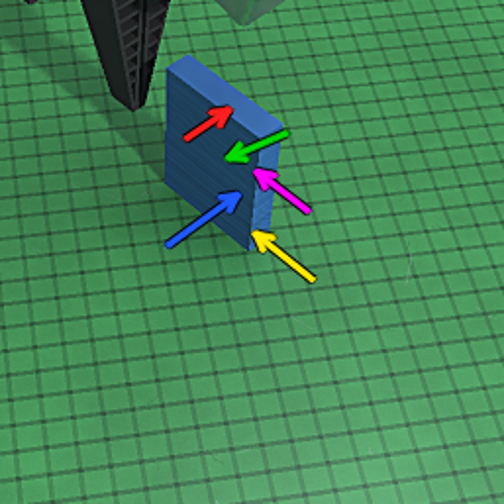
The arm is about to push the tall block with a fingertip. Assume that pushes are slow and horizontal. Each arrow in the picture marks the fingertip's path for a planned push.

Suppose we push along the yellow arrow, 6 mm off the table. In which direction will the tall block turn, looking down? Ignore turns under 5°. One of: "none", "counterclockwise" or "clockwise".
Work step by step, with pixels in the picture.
The push goes from (312, 279) to (255, 234).
In the picture, it goes mostly left.
The center of mass is at (219, 155). Projected to the push's height, it's at (216, 202).
The push's line passes through the center of mass.
Pushing left, through the center of mass, slides it with almost no turn.
Answer: none
